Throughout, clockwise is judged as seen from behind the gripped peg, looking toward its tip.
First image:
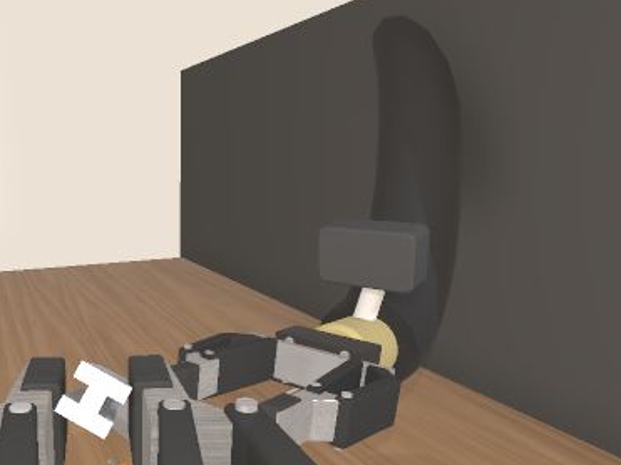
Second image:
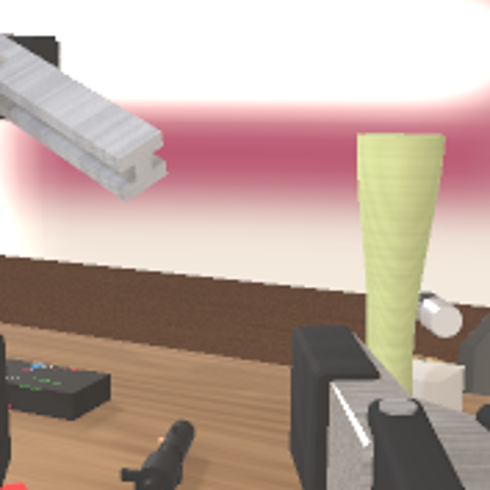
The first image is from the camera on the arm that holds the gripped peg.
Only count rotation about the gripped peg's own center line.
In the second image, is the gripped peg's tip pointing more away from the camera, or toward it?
Toward

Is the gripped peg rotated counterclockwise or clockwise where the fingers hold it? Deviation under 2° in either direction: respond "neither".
Clockwise

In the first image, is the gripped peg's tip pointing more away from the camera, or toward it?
Away

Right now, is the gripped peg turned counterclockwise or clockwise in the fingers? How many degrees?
Clockwise, 29.9°
